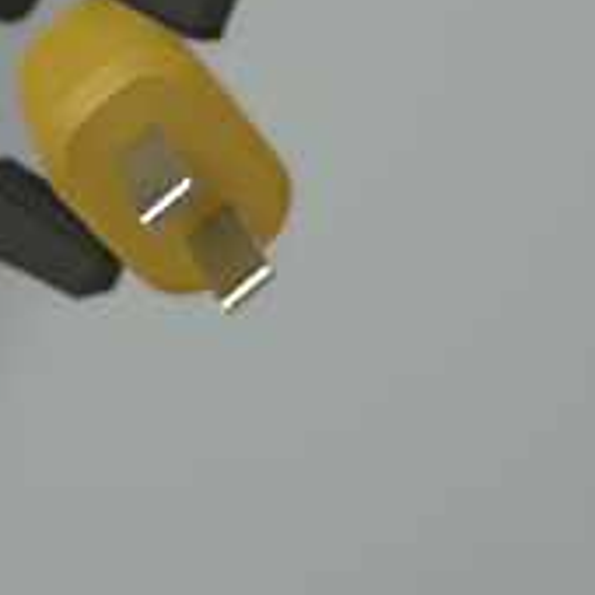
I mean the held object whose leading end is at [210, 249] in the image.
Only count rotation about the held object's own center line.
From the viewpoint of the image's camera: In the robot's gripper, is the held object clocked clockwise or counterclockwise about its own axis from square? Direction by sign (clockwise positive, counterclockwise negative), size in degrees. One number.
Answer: 28

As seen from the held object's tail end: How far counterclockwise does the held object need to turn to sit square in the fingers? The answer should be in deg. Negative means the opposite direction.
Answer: -28

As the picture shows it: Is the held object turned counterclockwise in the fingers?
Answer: no

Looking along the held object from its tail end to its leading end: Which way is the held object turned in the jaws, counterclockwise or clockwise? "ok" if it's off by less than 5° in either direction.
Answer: counterclockwise
